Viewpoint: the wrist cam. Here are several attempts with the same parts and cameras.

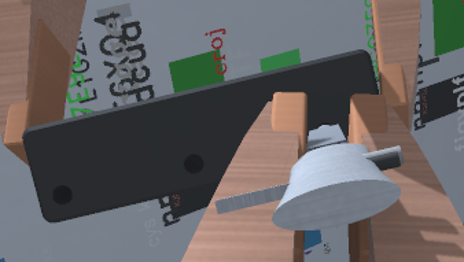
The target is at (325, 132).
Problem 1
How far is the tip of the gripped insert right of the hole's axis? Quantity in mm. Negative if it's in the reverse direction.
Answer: 0
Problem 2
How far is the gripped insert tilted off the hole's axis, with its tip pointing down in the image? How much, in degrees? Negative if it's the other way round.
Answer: 0
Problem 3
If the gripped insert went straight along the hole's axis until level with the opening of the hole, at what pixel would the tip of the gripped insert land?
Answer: (325, 132)
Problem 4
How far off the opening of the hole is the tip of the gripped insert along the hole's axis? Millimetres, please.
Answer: Hard to tell when looking along the axis: about 0 to 17 mm. A look from the side would help.

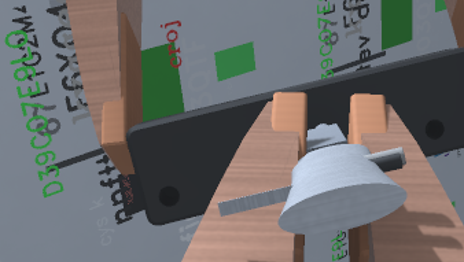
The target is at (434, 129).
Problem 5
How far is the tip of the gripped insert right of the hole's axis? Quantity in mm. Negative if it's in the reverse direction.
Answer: -27
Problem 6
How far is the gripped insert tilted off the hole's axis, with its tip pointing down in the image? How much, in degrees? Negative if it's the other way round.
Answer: 0
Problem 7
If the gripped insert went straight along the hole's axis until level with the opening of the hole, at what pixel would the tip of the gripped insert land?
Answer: (322, 132)
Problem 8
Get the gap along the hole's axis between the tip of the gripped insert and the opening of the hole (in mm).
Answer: 2

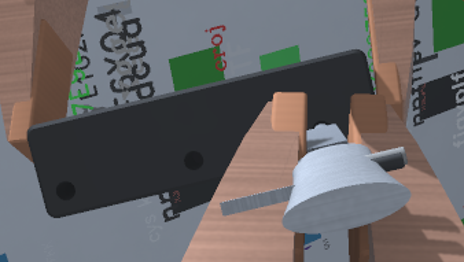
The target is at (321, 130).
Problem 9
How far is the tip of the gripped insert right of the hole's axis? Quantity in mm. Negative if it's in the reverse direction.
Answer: 0
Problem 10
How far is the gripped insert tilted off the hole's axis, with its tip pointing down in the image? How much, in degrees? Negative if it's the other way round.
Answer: 0
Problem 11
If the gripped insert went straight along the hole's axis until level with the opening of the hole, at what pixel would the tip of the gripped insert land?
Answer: (321, 130)
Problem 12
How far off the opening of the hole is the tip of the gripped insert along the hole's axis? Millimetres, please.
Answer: Hard to tell when looking along the axis: about 4 to 22 mm. A look from the side would help.

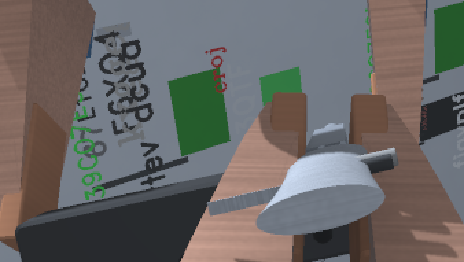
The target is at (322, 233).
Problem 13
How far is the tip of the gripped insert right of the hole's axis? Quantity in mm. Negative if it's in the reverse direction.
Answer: 2
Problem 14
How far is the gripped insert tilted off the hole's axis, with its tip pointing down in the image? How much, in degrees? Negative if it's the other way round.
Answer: 0
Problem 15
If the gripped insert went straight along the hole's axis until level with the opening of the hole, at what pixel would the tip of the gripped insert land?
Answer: (332, 132)
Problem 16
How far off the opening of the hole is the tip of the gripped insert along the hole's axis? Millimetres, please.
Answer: Hard to tell when looking along the axis: about 0 to 13 mm. A look from the side would help.

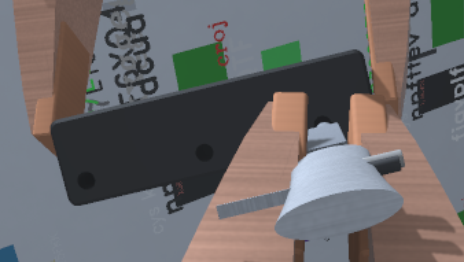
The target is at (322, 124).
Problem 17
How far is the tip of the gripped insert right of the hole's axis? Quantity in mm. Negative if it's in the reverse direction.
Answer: 0
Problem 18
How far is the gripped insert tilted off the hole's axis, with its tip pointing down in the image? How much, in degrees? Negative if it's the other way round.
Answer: 0
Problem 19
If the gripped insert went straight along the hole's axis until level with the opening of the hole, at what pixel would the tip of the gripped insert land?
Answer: (322, 124)
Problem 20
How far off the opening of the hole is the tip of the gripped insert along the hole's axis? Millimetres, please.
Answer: Hard to tell when looking along the axis: about 18 to 37 mm. A look from the side would help.

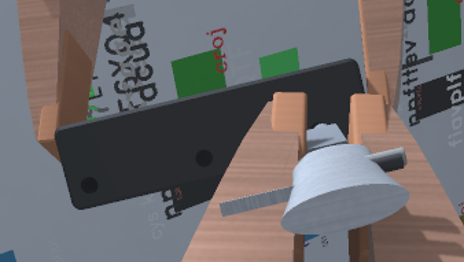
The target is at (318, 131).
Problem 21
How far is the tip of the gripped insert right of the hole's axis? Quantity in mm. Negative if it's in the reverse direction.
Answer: 0
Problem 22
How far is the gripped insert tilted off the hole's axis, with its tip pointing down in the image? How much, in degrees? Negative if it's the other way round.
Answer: 0
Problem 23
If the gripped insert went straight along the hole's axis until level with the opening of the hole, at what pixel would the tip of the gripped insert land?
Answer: (320, 125)
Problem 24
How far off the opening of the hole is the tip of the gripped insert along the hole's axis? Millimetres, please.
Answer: Hard to tell when looking along the axis: about 24 to 44 mm. A look from the side would help.

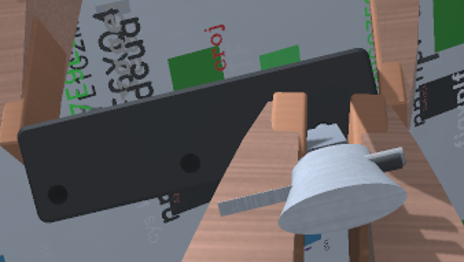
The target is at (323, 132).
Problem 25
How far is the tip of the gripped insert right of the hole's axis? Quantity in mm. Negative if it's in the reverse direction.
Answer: 0
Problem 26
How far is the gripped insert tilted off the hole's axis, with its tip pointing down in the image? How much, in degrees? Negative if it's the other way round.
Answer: 0
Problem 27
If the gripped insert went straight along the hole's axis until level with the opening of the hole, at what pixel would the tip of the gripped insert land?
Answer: (323, 132)
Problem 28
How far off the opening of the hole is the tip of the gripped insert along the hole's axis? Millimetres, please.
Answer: Hard to tell when looking along the axis: about 0 to 16 mm. A look from the side would help.
